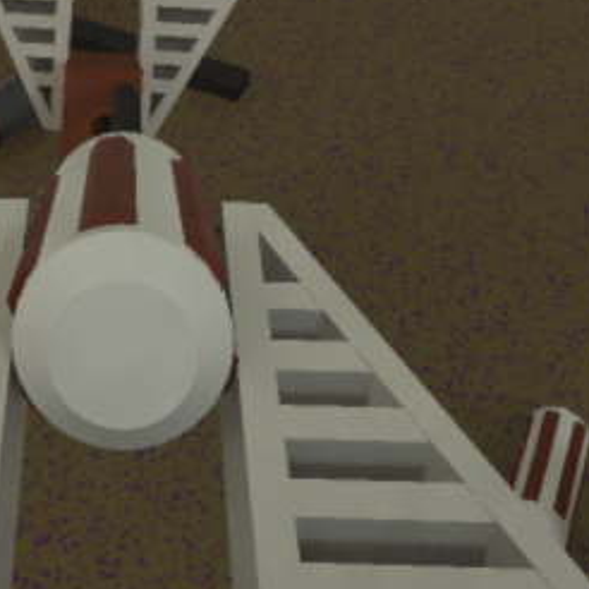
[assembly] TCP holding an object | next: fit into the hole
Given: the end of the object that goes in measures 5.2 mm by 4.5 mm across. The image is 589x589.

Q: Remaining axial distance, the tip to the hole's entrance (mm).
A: Unclear when looking along the axis: roughly 0 to 24 mm. A side view would help.

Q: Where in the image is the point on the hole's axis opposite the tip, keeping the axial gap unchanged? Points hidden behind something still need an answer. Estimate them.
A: [104, 133]

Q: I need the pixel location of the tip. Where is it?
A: [126, 94]

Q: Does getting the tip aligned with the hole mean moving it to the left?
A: yes

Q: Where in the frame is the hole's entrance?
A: [104, 128]

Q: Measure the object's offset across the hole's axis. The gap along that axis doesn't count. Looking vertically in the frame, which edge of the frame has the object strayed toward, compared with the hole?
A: The top edge

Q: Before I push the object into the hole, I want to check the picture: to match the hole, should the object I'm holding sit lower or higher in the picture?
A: lower

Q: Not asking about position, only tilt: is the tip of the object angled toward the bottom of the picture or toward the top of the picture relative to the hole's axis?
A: up

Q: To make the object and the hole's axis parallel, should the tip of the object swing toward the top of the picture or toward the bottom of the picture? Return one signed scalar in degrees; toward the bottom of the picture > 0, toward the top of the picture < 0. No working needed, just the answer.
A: 3.4

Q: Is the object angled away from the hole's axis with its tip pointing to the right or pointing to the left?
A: right
